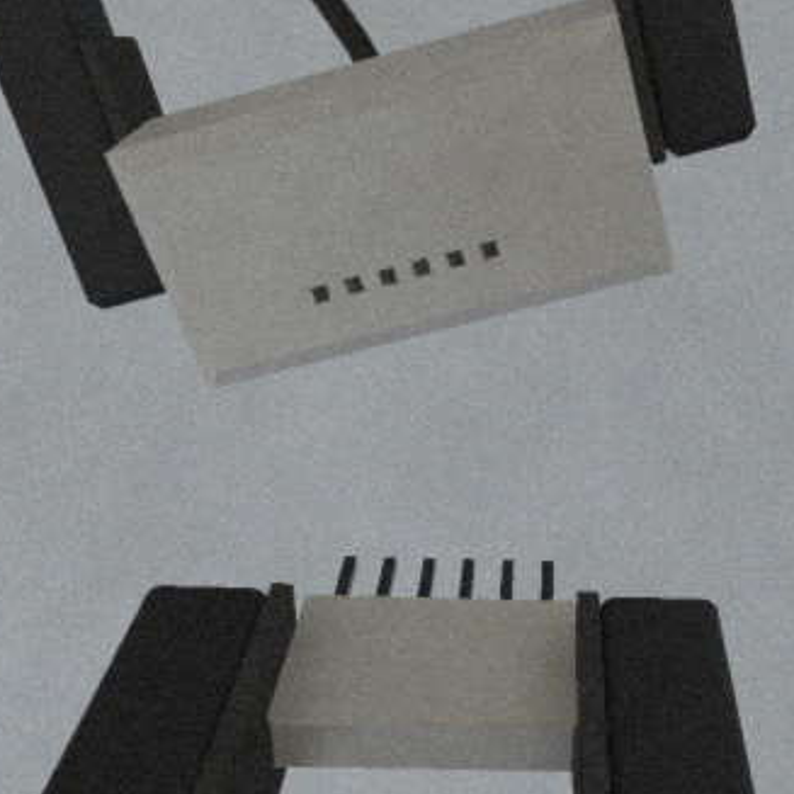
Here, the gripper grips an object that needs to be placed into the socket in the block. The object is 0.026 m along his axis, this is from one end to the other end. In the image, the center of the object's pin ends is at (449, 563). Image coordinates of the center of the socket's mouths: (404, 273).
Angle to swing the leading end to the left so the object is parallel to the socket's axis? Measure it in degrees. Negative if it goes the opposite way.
0.0
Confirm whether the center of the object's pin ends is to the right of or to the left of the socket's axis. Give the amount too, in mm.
9.8 mm right
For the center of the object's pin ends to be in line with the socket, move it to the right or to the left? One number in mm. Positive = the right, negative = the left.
-9.8
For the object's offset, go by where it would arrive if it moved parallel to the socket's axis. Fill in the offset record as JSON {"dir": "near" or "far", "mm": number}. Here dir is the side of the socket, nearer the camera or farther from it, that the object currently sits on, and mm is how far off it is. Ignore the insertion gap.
{"dir": "far", "mm": 16.8}
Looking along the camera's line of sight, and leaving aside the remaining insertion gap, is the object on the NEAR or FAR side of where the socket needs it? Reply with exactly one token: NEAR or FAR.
FAR
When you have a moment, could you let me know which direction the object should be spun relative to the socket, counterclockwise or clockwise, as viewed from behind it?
Counterclockwise
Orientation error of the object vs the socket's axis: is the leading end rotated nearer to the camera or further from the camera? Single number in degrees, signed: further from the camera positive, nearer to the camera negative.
0.0
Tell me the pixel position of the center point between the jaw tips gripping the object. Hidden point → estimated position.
(437, 648)
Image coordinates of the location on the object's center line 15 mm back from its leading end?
(435, 660)
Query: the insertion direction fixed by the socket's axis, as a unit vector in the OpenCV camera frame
[-0.03, -0.52, 0.86]
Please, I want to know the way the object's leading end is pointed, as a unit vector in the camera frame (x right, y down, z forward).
[-0.03, -0.52, 0.86]
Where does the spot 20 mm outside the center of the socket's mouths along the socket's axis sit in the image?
(380, 347)
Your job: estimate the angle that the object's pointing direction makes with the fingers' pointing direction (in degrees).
0.0
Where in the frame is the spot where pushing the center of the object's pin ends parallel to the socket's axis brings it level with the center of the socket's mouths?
(466, 445)
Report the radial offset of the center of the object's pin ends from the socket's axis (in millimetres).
19.5
